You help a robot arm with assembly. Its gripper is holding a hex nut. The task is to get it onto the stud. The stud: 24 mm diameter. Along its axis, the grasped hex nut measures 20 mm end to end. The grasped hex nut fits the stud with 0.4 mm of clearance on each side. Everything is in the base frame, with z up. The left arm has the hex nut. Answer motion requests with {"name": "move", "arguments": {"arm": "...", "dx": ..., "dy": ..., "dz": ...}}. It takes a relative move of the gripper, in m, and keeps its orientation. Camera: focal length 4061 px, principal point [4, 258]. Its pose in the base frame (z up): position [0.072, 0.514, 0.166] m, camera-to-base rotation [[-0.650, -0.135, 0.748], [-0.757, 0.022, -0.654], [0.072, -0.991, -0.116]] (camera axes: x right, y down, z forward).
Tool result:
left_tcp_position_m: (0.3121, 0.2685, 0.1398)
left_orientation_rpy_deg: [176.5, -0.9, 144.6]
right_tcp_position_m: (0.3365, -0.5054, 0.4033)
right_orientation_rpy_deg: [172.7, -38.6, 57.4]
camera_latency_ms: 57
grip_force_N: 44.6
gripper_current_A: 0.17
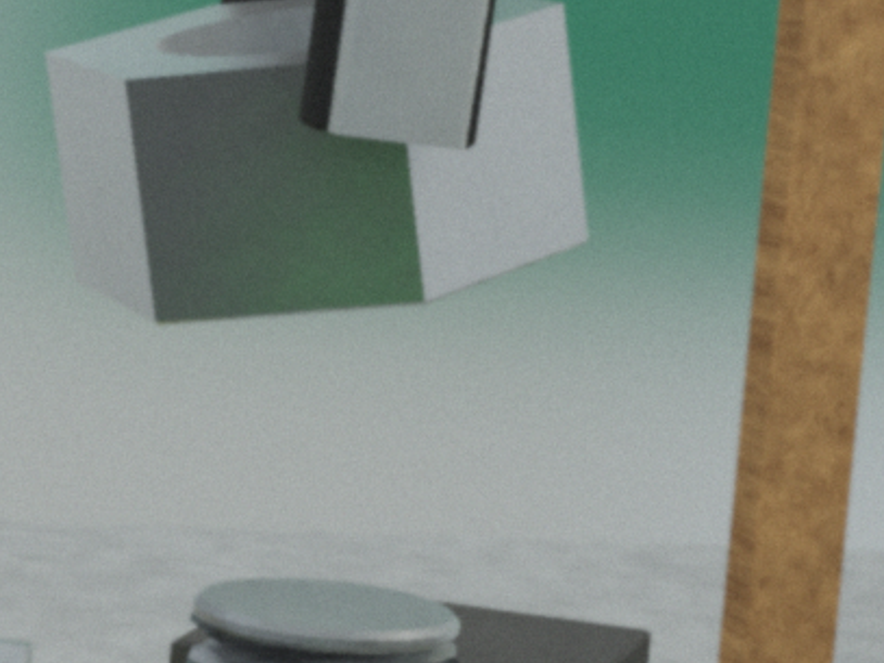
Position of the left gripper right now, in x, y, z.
(0.3121, 0.2685, 0.1398)

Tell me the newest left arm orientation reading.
[176.5, -0.9, 144.6]

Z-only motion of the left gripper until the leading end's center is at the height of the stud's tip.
{"name": "move", "arguments": {"arm": "left", "dx": 0.0000, "dy": 0.0000, "dz": -0.0293}}

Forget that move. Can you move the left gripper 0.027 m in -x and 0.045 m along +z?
{"name": "move", "arguments": {"arm": "left", "dx": -0.0270, "dy": 0.0000, "dz": 0.0450}}
